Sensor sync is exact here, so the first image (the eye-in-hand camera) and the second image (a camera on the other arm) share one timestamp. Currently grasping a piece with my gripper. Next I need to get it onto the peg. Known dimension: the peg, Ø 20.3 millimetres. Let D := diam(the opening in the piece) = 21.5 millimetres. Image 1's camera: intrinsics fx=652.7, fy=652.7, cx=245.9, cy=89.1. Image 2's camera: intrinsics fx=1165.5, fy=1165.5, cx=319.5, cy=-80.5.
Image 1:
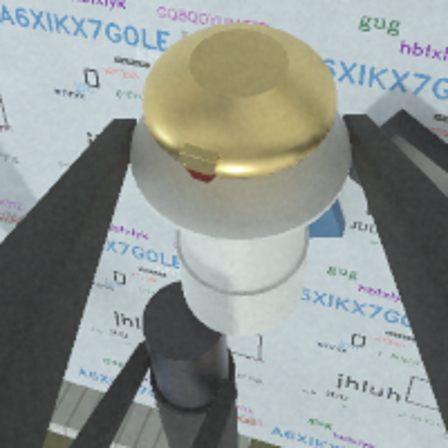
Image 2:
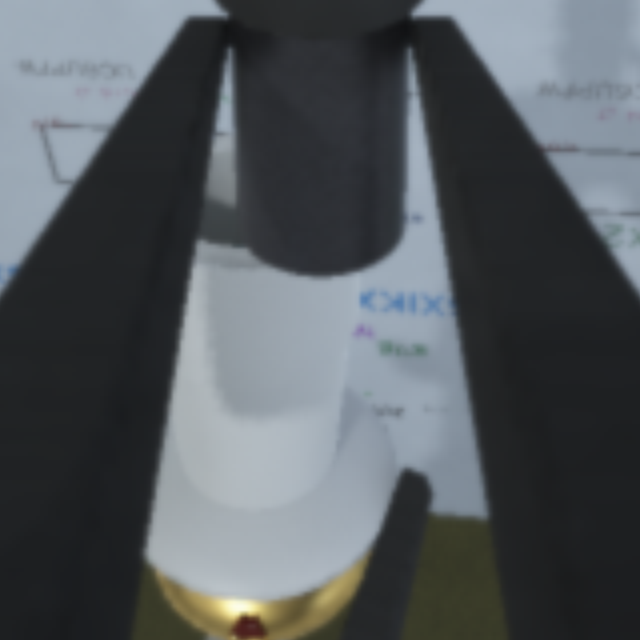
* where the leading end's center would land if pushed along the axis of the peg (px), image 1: (243, 289)
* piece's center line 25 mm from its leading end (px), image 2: (254, 339)
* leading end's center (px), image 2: (248, 194)
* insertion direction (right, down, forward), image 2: [-0.01, -0.92, -0.40]
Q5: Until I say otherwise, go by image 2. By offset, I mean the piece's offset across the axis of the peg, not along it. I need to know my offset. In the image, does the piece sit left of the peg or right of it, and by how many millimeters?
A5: Left of it, 9.2 mm
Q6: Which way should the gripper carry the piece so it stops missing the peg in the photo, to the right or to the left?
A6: It should carry it to the right.
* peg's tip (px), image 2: (321, 220)
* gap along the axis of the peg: 6.0 mm
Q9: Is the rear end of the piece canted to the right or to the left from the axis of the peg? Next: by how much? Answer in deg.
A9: 0°
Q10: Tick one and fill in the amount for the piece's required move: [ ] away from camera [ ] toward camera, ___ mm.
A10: Toward camera, 13.5 mm
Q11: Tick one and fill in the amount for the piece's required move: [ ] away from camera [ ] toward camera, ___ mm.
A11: Toward camera, 13.5 mm
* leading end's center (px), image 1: (243, 277)
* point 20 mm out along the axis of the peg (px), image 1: (177, 277)
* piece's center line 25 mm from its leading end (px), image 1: (242, 220)
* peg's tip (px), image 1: (183, 318)
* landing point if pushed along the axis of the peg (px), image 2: (246, 157)
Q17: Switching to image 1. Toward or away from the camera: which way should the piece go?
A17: Toward the camera
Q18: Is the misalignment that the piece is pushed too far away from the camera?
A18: Yes
